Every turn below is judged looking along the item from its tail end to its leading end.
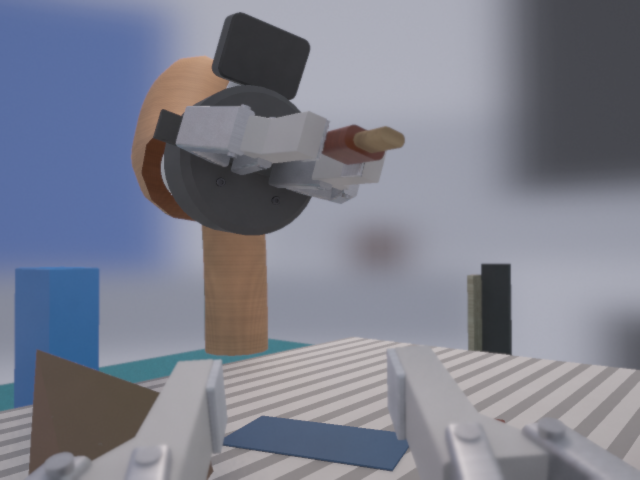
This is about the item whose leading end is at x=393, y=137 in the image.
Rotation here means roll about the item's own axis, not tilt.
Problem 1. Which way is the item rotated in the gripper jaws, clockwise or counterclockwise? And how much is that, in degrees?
counterclockwise, 2°
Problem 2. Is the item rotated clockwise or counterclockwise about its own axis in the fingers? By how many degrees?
counterclockwise, 2°
